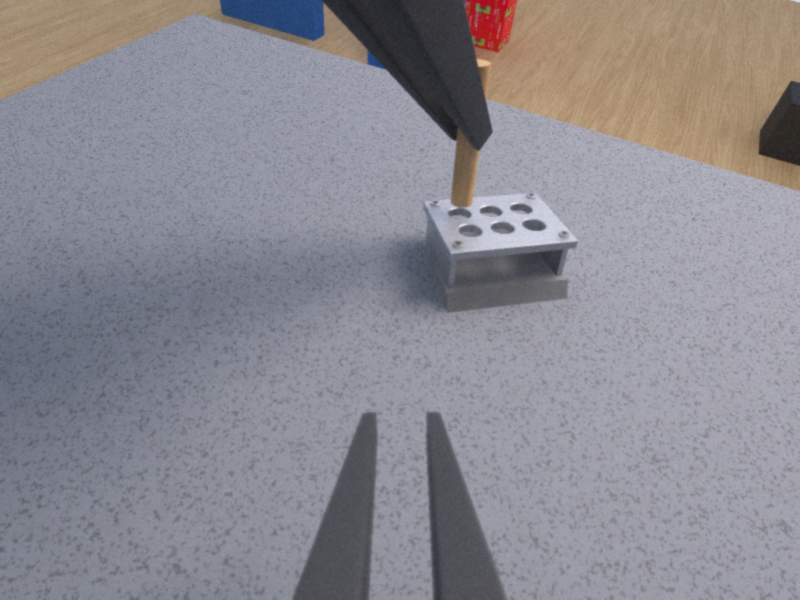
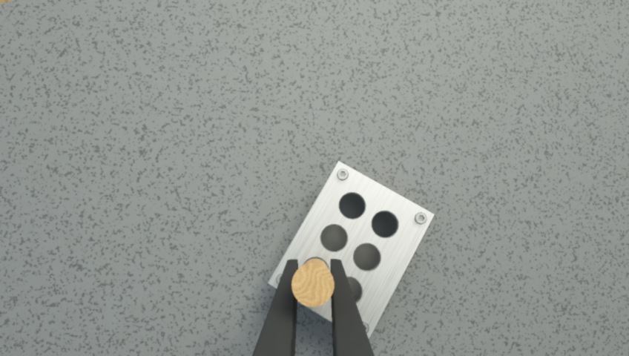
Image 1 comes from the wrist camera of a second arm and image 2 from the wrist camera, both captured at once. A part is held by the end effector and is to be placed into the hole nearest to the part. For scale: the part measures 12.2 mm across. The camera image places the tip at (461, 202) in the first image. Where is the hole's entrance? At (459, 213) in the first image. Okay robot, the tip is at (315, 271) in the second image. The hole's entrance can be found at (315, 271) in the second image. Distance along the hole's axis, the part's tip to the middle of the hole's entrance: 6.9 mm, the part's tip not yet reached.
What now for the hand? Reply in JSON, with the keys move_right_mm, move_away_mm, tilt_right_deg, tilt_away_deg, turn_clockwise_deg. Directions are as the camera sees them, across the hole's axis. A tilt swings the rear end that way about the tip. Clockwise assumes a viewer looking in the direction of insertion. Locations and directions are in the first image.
{"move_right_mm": -0.1, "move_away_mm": -0.1, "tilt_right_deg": 0, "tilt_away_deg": 0, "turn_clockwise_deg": 0}
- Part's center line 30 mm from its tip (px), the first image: (467, 150)
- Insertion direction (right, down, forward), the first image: [-0.03, 0.78, 0.62]
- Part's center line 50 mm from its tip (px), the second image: (313, 279)
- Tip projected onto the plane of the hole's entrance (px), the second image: (315, 271)
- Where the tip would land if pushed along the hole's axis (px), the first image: (460, 213)
